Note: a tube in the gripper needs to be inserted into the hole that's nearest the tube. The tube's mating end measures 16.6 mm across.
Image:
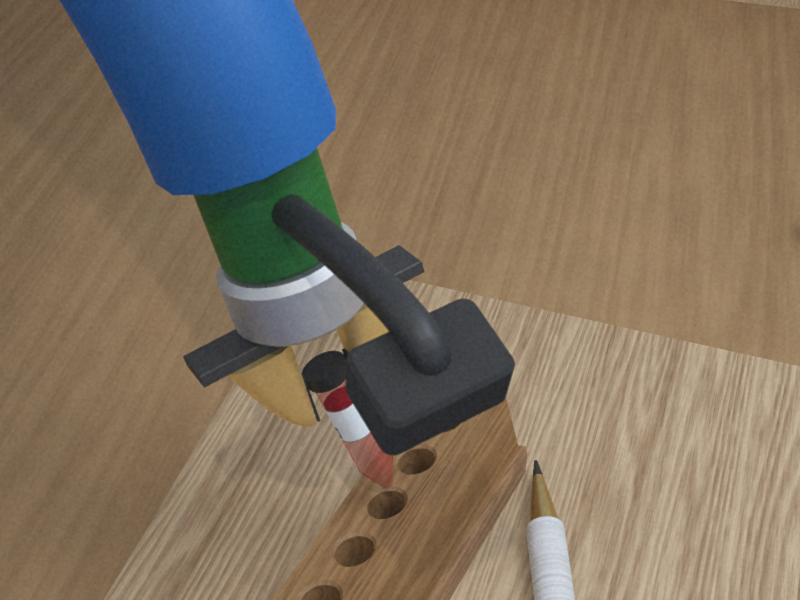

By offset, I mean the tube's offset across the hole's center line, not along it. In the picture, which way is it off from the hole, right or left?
right

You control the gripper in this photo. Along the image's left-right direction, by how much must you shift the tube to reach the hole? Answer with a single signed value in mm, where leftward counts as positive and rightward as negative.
+3.6 mm

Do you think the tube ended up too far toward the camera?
No

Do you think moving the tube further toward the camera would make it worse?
No

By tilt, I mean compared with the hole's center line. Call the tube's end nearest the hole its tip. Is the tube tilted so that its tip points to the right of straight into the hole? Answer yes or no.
yes

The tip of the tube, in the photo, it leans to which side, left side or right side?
right

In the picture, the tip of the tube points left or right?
right
